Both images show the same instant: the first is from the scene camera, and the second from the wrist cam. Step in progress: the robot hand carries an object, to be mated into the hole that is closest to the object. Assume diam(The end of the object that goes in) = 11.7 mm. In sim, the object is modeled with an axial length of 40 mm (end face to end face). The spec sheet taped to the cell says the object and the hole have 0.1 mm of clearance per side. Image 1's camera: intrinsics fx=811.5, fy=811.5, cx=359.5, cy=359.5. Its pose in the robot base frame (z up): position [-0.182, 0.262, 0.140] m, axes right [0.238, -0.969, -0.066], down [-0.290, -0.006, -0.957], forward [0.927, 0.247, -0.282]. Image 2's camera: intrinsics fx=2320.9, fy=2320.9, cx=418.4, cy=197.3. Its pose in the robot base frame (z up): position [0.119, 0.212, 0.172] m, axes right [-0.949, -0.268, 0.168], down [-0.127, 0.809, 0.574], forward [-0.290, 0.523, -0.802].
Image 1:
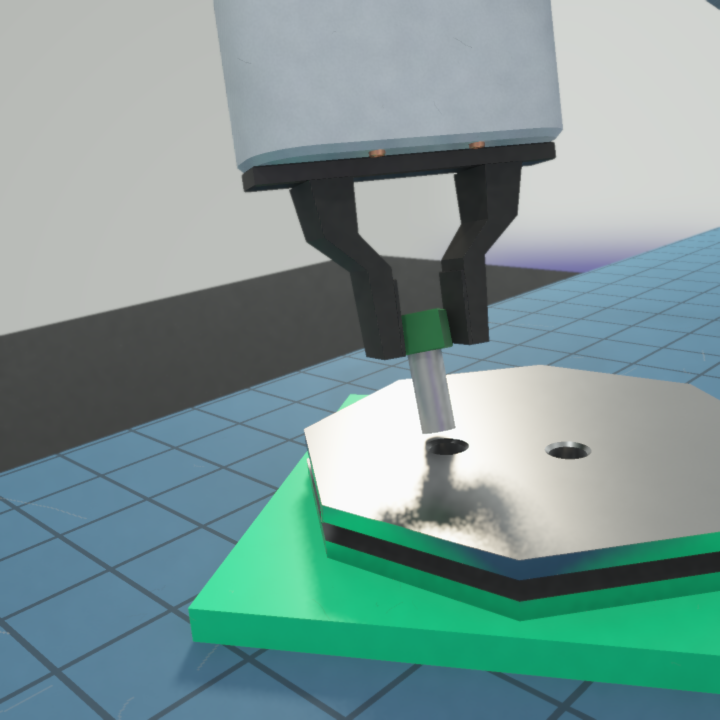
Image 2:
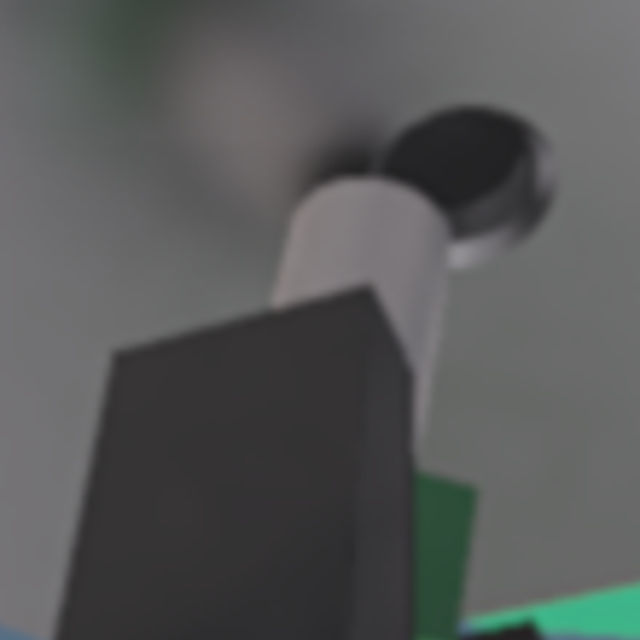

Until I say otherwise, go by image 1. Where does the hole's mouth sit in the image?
[447, 446]
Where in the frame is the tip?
[438, 430]
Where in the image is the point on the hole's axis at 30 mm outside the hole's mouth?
[444, 359]
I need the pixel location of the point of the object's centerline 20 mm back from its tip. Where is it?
[428, 372]
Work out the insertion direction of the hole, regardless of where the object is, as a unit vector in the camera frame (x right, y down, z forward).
[0.07, 0.96, 0.28]
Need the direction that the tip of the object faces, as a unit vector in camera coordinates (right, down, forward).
[0.18, 0.98, -0.01]
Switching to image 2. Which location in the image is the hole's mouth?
[462, 188]
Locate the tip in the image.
[372, 240]
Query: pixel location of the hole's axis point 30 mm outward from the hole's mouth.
[548, 458]
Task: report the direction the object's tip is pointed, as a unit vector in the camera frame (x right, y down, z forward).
[0.13, -0.66, 0.74]
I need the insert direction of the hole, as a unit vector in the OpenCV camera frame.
[-0.17, -0.57, 0.80]
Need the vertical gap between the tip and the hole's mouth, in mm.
3
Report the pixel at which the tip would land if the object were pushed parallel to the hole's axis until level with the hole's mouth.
[366, 217]
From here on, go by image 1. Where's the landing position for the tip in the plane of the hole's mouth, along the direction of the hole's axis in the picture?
[439, 438]
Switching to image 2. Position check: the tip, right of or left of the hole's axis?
Left
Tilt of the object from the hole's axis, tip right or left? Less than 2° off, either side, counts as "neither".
Right
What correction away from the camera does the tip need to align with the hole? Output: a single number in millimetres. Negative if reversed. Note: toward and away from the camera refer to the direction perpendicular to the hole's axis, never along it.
0
